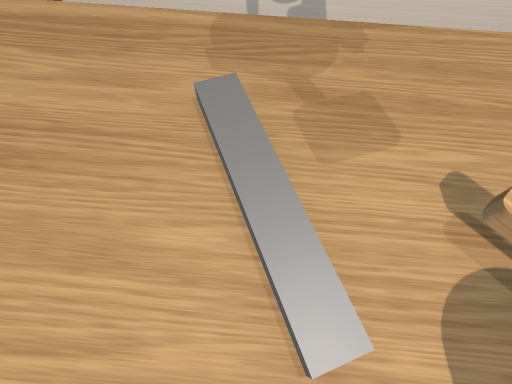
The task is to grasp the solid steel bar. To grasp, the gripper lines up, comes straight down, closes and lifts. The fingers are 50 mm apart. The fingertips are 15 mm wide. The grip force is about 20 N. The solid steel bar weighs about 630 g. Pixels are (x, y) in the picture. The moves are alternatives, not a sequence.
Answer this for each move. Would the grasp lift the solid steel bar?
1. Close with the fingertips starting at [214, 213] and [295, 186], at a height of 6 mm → Yes
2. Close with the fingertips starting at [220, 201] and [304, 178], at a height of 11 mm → Yes
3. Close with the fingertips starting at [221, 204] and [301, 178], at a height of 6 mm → Yes
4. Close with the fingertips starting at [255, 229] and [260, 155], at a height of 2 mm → No
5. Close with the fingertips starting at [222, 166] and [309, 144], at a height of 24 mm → No
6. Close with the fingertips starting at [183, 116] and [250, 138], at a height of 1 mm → No
